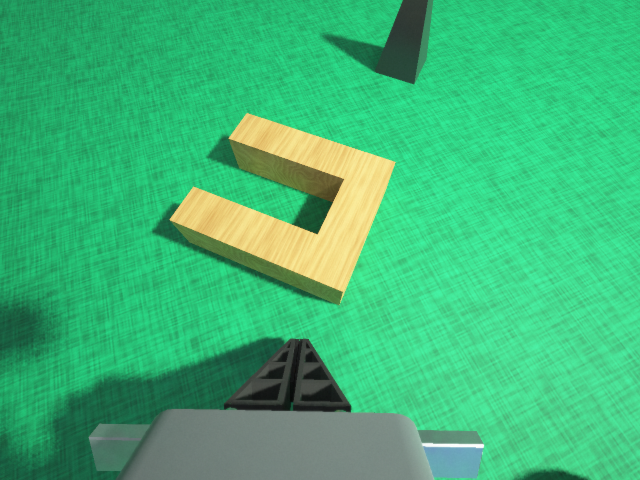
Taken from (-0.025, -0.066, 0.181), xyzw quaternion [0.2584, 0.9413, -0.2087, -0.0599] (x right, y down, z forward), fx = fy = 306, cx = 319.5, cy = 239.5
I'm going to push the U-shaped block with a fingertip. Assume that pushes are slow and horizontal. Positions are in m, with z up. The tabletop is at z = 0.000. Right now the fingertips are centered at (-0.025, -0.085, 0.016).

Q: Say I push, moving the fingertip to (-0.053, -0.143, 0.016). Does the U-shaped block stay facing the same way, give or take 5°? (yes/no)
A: yes

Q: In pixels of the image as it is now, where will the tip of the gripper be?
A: (292, 234)
